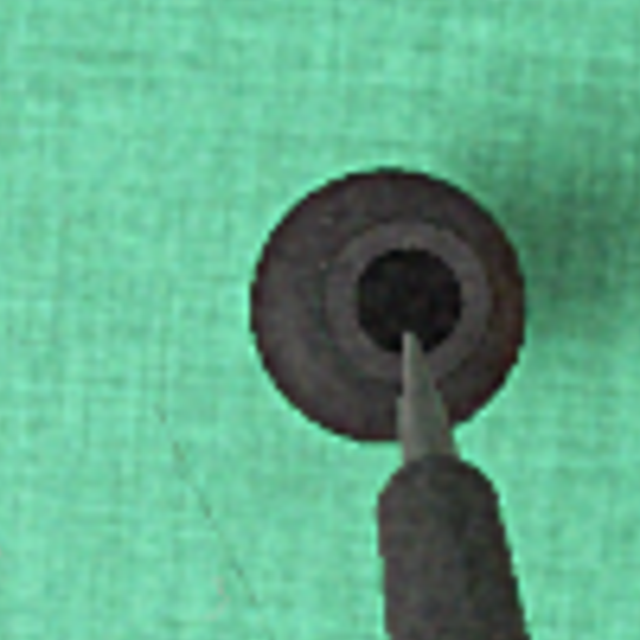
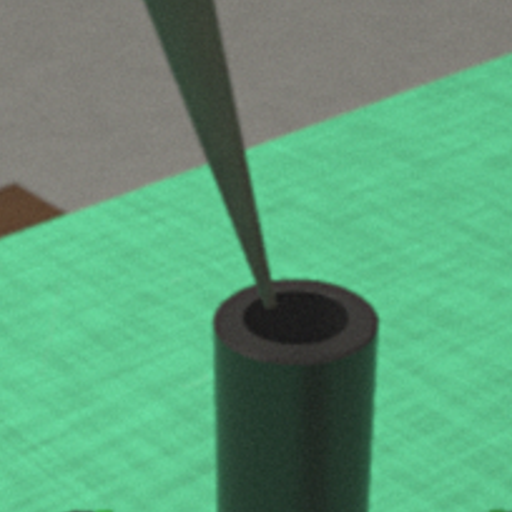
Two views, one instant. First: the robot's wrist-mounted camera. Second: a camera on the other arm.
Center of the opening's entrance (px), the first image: [408, 301]
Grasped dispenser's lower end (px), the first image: [410, 339]
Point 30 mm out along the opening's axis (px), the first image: [423, 297]
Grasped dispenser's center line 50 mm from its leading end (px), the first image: [441, 533]
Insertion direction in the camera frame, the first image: [0.00, -0.15, 0.99]
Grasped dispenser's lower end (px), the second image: [270, 304]
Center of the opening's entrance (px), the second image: [295, 317]
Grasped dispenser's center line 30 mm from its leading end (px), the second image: [200, 71]
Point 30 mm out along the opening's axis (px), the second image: [300, 50]
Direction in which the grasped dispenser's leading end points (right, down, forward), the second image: [0.25, 0.64, 0.72]
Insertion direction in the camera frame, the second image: [0.03, 0.81, 0.58]
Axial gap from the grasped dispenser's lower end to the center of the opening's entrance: 3.3 mm
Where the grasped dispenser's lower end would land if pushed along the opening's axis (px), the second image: [270, 331]
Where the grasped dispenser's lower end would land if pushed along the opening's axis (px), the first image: [409, 339]
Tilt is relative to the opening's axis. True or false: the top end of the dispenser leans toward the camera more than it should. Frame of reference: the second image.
True
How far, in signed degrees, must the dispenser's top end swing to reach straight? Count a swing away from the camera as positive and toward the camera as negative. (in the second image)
+13°
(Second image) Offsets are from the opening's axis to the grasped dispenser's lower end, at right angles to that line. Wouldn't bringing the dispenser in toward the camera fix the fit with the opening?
No
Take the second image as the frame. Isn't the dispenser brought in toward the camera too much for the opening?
Yes
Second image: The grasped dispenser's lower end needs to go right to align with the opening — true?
Yes
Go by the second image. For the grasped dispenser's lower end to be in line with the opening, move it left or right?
Right
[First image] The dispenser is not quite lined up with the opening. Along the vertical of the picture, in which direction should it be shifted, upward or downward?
Upward
